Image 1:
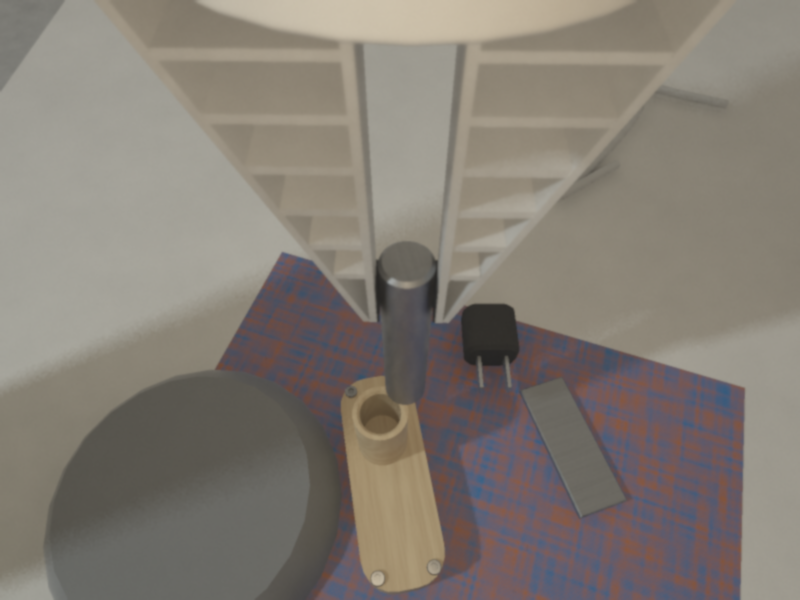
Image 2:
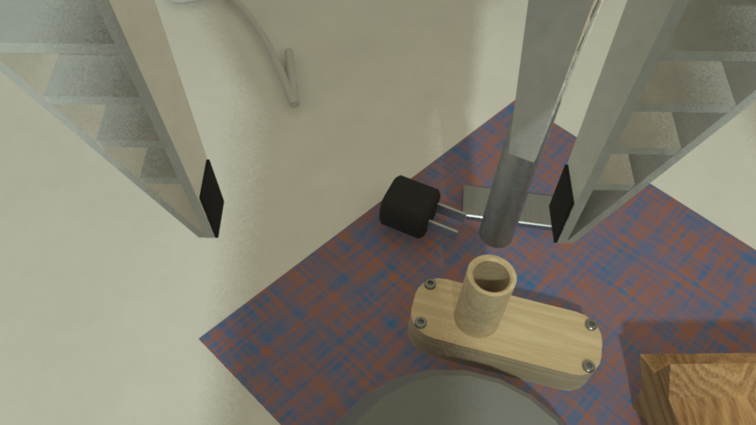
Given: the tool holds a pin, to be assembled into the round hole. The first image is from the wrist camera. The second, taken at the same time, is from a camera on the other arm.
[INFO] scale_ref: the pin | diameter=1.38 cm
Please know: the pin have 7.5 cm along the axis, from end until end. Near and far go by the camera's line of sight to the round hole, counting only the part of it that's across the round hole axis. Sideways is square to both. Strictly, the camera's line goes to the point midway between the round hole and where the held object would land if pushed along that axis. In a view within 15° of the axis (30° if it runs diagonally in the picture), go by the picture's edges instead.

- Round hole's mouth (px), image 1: (380,412)
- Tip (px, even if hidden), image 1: (405,387)
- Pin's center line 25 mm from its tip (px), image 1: (405,355)
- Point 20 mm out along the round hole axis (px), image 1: (378,392)
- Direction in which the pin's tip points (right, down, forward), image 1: [0.00, 0.53, 0.85]
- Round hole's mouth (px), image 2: (491,275)
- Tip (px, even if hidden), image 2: (495,235)
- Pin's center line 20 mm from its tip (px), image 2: (505,204)
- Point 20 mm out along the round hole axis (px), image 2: (502,246)
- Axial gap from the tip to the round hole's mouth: 13 mm
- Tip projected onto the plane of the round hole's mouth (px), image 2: (488,255)
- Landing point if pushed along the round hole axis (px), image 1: (404,401)
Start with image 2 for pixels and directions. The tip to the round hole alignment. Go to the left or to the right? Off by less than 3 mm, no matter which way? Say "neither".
Right
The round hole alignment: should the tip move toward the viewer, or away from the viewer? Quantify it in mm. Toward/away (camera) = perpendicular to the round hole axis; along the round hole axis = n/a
9 mm toward
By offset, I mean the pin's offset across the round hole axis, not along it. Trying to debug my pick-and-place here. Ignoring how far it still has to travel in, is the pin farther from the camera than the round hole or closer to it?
Farther
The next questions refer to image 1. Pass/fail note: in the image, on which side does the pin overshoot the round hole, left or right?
Right
